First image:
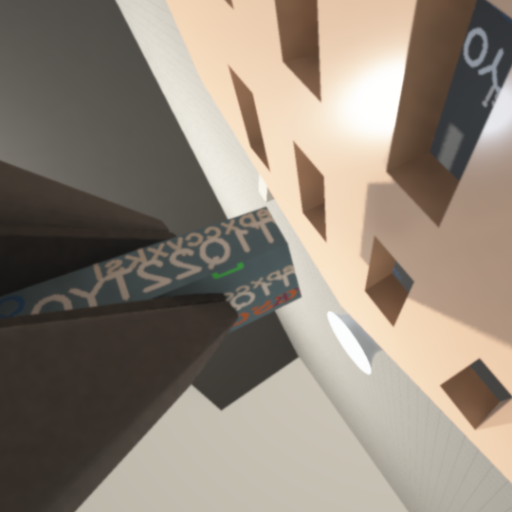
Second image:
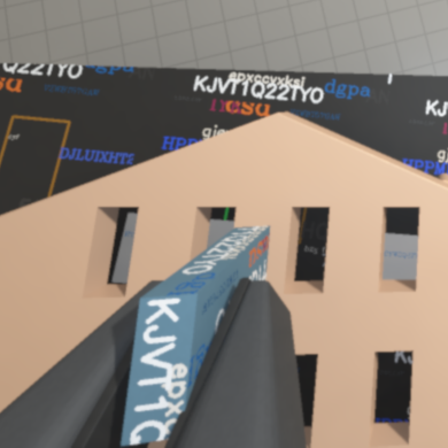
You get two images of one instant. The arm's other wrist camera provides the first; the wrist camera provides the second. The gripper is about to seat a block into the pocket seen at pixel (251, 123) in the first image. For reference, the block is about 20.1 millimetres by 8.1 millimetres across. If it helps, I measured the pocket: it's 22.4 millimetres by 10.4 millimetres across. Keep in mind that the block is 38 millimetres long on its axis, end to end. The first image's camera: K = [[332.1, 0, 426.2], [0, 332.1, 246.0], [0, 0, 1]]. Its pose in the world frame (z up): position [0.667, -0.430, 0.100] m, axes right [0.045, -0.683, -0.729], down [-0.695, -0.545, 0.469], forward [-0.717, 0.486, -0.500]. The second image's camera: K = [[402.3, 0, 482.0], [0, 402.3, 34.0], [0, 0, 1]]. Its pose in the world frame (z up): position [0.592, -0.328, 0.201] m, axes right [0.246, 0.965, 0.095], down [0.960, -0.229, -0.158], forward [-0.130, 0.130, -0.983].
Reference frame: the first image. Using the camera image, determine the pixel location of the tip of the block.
(286, 256)
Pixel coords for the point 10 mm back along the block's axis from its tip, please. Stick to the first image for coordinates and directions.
(227, 281)
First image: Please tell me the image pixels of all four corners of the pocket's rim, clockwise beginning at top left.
(227, 63), (252, 93), (270, 172), (250, 147)
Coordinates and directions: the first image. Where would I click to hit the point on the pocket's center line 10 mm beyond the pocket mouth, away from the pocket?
(205, 137)
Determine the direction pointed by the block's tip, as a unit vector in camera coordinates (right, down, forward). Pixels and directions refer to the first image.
[0.79, -0.40, 0.46]
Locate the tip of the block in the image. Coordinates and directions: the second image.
(249, 270)
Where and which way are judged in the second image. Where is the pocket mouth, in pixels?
(399, 248)
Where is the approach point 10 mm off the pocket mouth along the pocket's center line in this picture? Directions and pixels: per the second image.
(395, 262)
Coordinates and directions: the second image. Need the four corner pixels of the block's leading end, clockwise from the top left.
(235, 227), (270, 225), (263, 313), (226, 317)
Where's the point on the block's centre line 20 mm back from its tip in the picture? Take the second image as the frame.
(212, 310)
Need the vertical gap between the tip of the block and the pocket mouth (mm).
11.3
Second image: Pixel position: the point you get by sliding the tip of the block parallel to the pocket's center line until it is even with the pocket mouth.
(268, 252)
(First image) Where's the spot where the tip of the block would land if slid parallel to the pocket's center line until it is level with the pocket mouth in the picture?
(339, 229)
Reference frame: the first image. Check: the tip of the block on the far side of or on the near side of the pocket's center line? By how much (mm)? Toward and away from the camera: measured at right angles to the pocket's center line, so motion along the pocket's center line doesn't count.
23.7 mm to the near side
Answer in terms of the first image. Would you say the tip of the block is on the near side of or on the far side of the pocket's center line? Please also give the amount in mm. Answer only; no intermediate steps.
23.7 mm to the near side
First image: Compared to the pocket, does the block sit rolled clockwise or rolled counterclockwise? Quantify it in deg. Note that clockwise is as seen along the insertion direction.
1° counterclockwise
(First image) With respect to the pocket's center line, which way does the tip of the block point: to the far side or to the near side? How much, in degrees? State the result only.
5° to the near side
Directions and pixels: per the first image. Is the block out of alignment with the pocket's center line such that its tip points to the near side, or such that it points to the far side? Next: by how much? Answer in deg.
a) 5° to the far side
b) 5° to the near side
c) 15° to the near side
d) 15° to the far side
b
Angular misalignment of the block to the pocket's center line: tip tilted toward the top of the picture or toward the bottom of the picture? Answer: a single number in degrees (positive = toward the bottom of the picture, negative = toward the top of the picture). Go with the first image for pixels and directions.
4
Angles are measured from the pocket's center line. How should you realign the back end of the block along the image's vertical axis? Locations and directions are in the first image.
Tilt it down
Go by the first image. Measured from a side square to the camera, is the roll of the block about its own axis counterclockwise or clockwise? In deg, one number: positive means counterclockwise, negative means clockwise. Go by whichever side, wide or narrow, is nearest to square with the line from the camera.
31
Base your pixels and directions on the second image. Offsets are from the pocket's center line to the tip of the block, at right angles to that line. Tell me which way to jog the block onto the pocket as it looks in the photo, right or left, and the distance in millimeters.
Right, 35.3 millimeters
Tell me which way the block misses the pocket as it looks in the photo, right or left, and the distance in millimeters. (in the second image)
Left, 35.3 millimeters
